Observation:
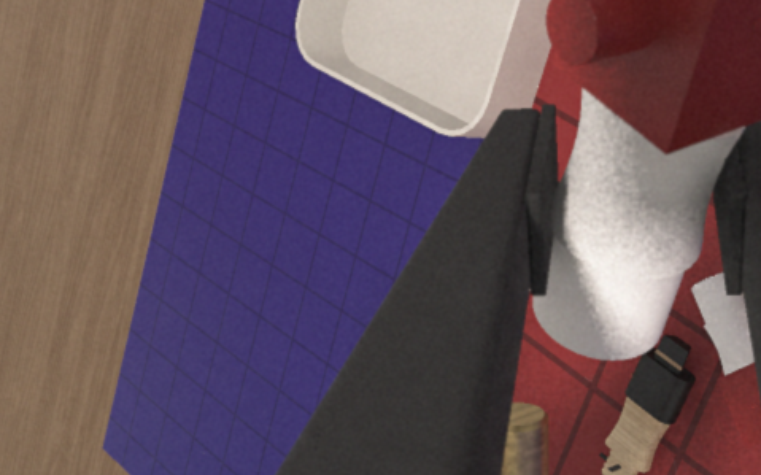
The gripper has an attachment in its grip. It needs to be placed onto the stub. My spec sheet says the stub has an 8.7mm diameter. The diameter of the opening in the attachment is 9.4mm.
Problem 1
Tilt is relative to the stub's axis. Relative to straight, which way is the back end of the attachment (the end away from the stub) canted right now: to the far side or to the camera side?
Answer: Camera side
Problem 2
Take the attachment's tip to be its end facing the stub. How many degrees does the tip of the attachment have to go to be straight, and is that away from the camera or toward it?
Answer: 25°, toward the camera
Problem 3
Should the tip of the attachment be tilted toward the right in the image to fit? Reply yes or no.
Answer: yes
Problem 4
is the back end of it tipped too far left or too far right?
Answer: right
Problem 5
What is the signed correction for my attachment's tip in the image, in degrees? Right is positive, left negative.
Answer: 11°
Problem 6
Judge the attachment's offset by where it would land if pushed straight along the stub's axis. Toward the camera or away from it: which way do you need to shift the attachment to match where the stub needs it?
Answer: Away
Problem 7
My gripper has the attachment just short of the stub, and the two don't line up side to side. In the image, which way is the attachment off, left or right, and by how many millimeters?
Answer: Right, 11 mm
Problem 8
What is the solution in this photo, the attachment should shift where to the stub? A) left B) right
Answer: A
